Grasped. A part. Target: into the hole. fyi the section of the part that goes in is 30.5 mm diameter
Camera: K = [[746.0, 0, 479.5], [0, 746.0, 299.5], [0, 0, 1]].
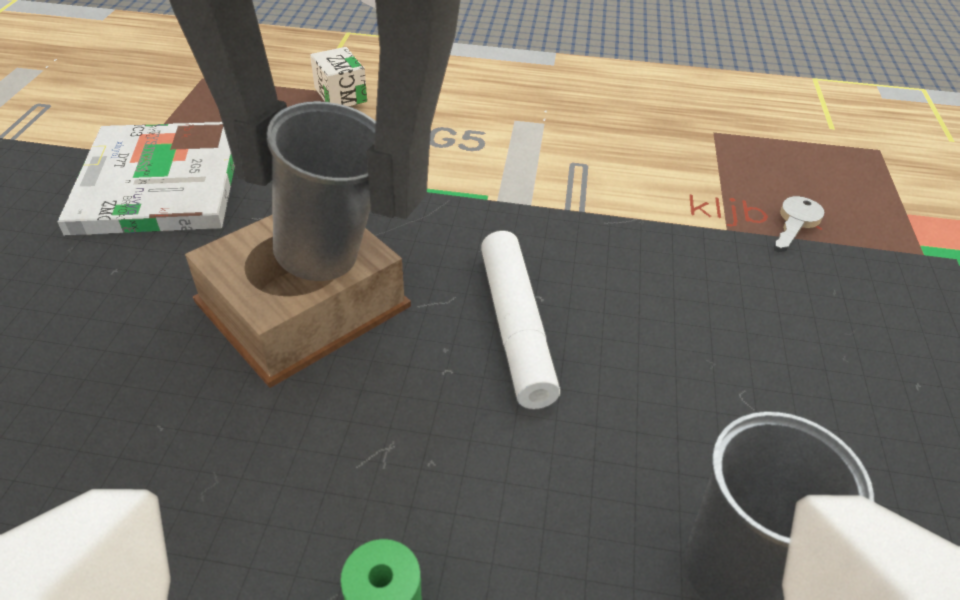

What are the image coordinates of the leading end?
(315, 249)

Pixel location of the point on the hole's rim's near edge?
(300, 295)

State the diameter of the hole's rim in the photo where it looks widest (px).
100

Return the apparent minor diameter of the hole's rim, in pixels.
64

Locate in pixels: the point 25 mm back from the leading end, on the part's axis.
(322, 200)

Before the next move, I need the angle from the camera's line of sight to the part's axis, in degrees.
43.6

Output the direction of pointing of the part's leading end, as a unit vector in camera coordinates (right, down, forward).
[-0.25, 0.64, 0.73]

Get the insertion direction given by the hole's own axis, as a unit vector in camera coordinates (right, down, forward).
[-0.03, 0.71, 0.70]

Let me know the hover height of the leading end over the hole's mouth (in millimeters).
3.7

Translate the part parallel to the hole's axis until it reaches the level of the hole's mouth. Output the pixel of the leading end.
(316, 257)

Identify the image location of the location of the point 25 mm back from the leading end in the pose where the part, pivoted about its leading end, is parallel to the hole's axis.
(306, 195)

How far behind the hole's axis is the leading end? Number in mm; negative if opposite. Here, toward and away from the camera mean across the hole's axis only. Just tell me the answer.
0.8

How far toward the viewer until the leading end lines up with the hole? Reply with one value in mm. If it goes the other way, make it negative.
0.8

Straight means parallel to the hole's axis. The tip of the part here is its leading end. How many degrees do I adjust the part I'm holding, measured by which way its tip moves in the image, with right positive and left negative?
11.2°

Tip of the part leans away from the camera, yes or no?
Yes

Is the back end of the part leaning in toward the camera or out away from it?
toward

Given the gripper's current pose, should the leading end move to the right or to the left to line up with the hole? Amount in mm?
8.2 mm left

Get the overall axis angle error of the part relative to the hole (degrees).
13.5
